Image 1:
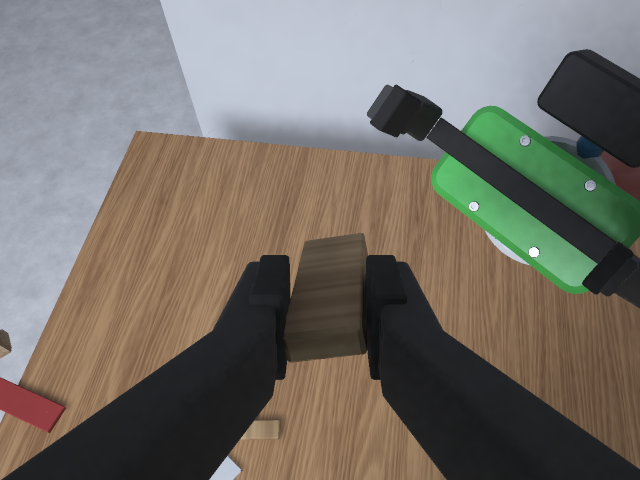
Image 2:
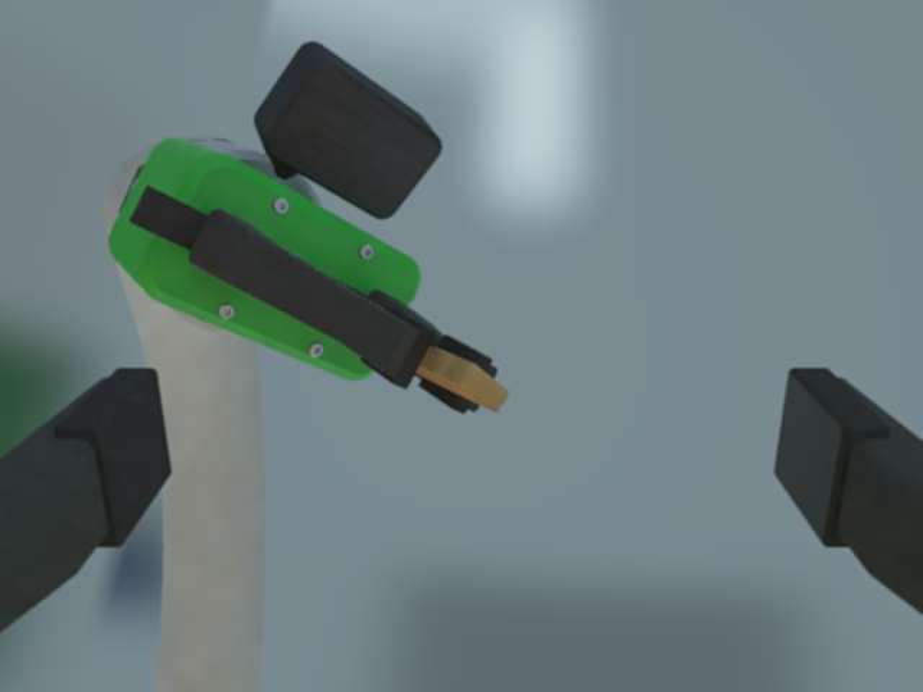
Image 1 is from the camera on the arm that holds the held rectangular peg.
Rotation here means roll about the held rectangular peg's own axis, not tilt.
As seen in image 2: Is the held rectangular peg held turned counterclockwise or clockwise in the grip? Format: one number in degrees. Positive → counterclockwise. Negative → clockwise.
-11
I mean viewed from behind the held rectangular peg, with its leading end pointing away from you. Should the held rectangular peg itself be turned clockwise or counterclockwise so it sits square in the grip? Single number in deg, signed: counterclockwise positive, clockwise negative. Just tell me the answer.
-11
